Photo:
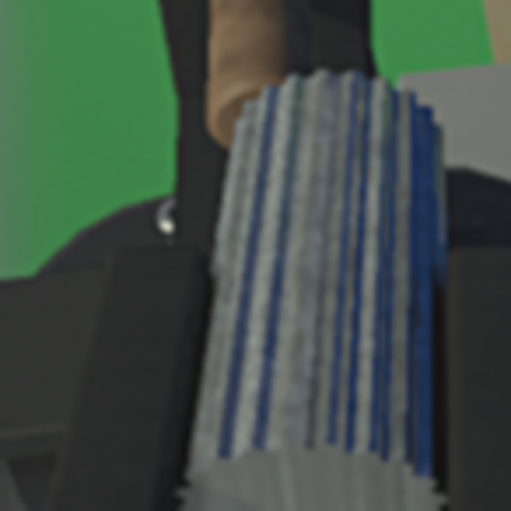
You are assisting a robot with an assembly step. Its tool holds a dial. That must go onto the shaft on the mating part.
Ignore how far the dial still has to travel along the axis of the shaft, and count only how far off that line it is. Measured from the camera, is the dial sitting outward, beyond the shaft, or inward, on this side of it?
Inward

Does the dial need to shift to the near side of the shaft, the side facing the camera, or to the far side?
far

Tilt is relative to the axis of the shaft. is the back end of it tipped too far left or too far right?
left

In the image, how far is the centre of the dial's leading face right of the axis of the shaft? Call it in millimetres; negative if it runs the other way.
6

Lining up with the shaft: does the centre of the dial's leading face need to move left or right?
left

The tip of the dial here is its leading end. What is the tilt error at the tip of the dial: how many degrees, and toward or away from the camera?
5.1° toward the camera

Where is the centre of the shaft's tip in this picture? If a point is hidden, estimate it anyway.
(262, 122)

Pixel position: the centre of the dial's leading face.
(340, 139)

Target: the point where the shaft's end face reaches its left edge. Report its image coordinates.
(215, 126)

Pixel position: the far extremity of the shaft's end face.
(264, 154)

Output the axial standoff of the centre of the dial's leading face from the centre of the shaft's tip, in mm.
3

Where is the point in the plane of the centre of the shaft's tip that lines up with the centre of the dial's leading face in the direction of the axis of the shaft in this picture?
(337, 107)

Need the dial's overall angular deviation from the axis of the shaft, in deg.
9.2
